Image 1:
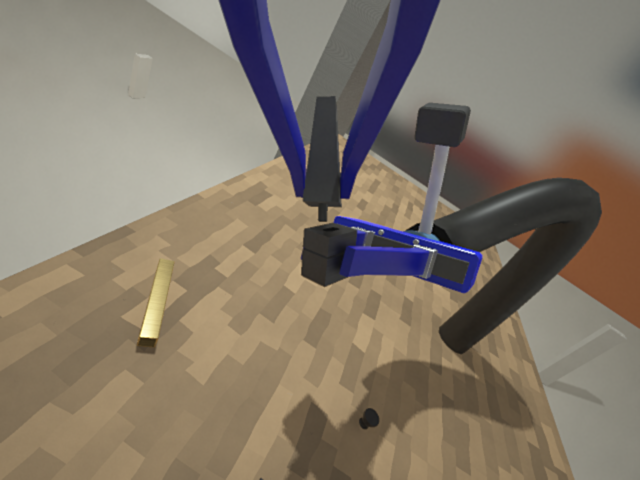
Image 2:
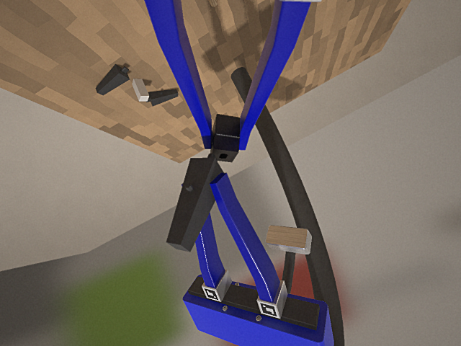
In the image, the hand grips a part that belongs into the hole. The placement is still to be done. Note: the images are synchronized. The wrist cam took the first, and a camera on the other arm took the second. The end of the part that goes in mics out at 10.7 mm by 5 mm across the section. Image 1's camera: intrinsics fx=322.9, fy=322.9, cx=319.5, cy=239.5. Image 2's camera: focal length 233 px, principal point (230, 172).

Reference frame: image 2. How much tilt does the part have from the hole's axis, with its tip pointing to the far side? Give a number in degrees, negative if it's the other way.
15
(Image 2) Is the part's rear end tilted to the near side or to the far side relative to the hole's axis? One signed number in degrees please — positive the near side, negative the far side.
15
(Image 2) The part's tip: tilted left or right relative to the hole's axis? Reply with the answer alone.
right
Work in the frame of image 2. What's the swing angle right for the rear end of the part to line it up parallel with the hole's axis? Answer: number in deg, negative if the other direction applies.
13
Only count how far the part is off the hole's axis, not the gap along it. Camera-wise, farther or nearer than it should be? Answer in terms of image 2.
Nearer
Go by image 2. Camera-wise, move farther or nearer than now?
Farther
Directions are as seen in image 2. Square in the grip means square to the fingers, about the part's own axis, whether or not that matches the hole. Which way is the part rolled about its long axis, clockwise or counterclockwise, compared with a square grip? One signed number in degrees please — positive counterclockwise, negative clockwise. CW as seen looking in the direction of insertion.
-7
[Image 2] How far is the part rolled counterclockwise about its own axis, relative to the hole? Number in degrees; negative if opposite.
34
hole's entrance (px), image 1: (331, 229)
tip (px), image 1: (322, 221)
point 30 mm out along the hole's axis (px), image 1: (336, 176)
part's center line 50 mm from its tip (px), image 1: (325, 137)
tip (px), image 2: (213, 157)
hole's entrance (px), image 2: (223, 156)
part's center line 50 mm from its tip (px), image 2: (190, 215)
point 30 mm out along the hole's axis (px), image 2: (220, 193)
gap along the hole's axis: 2.6 mm
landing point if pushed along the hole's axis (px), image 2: (213, 154)
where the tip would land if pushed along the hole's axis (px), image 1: (322, 225)
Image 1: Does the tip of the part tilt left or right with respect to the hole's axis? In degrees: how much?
right, 3 degrees
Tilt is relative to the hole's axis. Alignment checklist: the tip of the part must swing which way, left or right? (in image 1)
left
